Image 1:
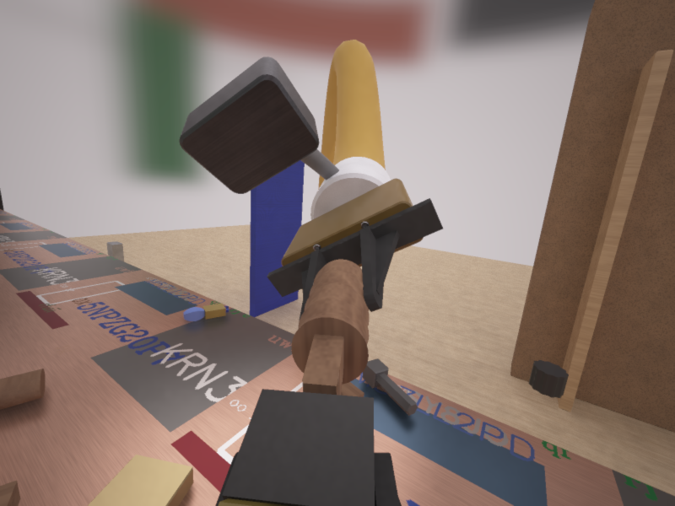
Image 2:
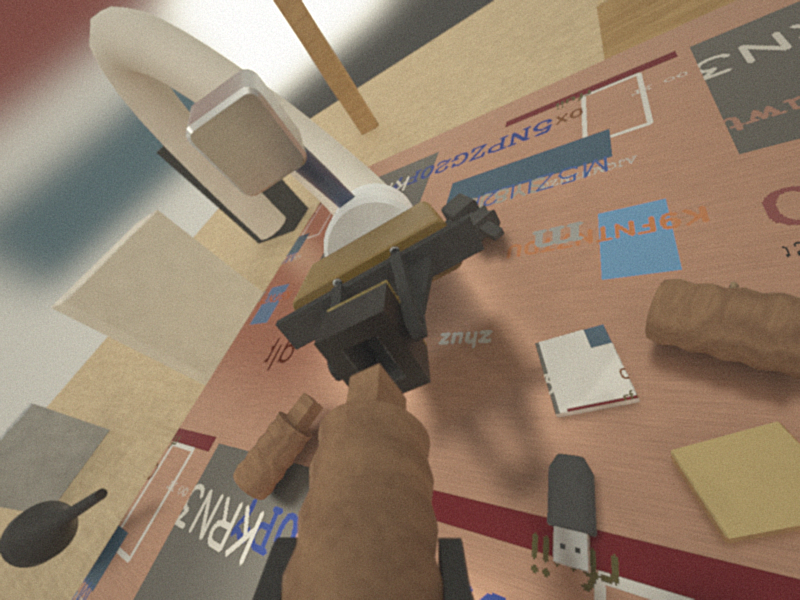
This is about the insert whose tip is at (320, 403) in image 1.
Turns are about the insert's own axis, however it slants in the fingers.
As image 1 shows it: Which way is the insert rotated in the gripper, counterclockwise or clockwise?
Clockwise
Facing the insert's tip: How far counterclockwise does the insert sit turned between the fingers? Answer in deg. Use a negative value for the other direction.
-29
